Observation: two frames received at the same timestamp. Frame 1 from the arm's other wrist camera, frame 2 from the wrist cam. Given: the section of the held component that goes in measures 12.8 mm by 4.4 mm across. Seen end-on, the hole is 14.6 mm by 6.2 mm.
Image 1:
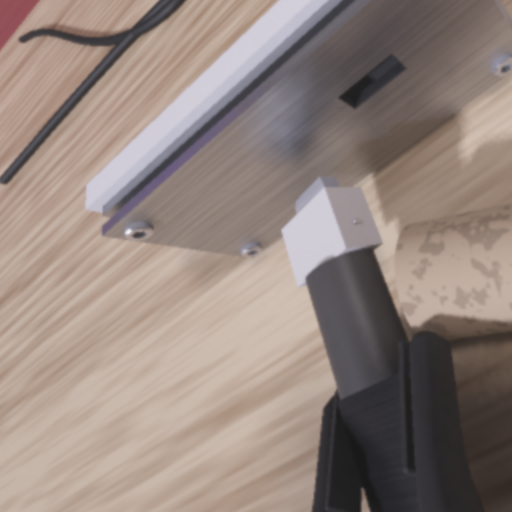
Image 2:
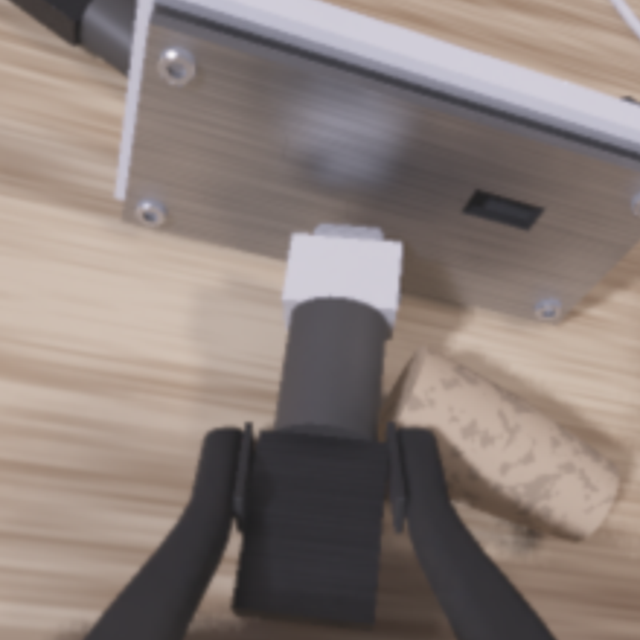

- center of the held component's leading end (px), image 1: (313, 189)
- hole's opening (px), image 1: (372, 83)
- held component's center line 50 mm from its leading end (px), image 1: (390, 415)
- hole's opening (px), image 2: (503, 210)
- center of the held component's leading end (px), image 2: (349, 232)
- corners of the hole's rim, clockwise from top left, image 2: (476, 190), (544, 209), (528, 230), (461, 212)
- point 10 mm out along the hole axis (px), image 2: (507, 249)
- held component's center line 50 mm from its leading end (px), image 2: (319, 477)
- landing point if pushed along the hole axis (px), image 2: (349, 207)
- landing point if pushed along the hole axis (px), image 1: (306, 167)
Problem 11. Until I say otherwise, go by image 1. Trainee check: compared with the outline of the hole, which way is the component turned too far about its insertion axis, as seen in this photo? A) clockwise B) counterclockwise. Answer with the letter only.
B
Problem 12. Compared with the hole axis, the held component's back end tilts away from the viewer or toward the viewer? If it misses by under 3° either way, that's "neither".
away
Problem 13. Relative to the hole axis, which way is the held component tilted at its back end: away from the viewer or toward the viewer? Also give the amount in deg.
away, 7°
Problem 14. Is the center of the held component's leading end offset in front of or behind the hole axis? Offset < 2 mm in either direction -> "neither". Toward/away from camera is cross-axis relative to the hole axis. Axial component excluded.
behind
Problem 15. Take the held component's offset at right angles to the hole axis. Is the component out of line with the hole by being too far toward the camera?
No
